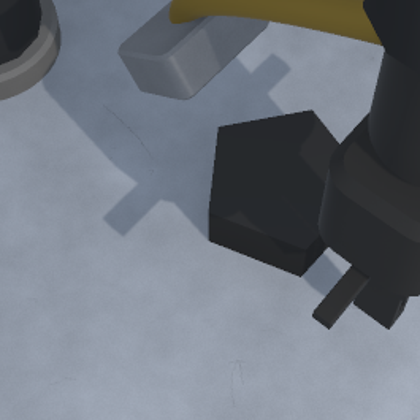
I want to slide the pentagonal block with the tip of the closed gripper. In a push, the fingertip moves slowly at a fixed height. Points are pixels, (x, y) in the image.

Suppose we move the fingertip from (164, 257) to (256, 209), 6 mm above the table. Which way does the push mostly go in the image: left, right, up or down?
right

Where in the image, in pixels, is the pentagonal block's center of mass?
(280, 189)

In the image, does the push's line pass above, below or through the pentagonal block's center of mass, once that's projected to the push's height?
Through it

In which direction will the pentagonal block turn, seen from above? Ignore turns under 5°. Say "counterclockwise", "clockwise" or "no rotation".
no rotation
